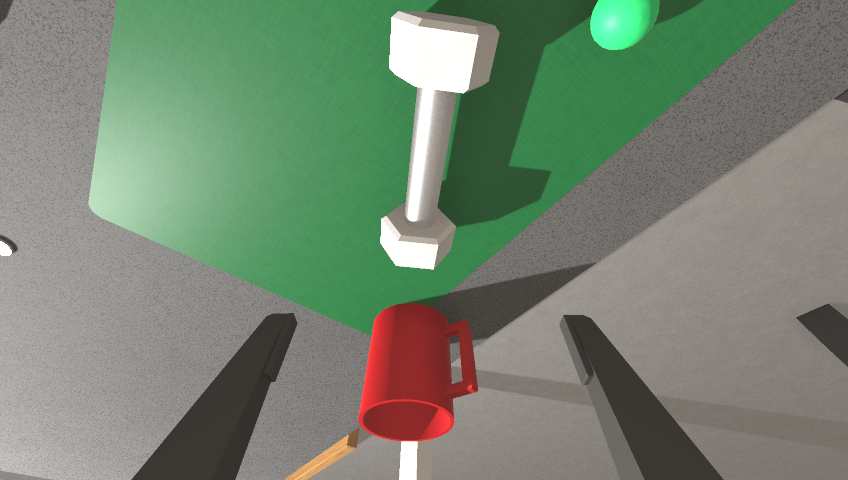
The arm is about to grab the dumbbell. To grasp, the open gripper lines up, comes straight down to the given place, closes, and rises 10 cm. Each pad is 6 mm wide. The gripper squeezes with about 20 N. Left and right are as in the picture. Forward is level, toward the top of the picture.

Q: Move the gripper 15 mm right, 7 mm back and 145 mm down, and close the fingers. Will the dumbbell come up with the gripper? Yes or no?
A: Yes
